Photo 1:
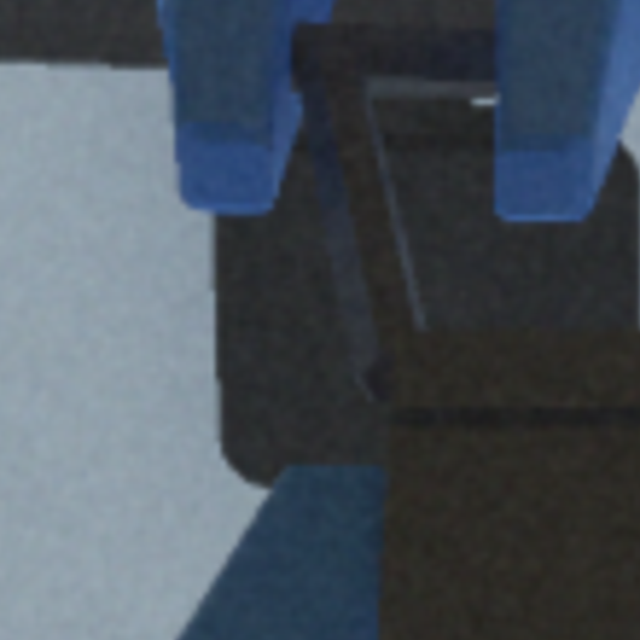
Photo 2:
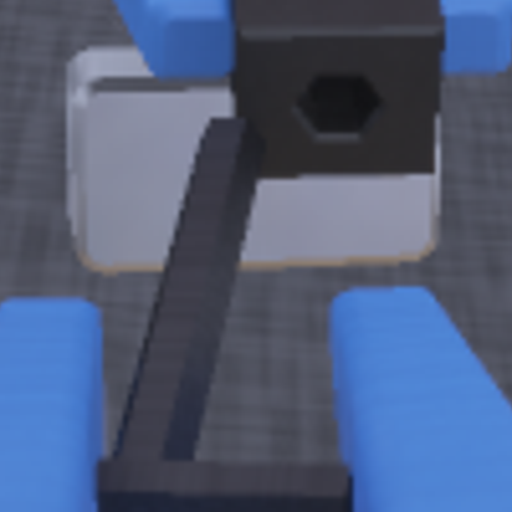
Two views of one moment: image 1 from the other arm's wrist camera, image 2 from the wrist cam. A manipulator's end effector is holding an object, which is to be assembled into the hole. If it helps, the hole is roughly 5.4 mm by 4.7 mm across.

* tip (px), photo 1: x=396, y=377
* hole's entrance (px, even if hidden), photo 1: x=528, y=413
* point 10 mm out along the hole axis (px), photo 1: x=527, y=292
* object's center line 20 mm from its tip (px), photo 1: x=349, y=161
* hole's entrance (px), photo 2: x=339, y=108
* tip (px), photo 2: x=234, y=138
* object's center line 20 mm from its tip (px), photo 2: x=179, y=350
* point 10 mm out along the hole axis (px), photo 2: x=352, y=209
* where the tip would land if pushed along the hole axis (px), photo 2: x=233, y=134
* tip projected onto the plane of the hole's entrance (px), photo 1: x=396, y=384
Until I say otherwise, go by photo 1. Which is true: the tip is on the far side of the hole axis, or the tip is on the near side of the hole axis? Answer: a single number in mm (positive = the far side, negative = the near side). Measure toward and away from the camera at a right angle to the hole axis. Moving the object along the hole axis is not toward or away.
-2
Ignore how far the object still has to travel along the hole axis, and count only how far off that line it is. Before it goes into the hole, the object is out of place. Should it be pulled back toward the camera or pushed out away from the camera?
Pushed out
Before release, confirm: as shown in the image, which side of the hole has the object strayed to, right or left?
Left
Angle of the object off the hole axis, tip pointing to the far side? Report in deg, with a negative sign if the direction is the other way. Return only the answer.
-1
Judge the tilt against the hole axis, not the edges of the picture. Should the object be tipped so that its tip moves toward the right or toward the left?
Its tip should move toward the left.
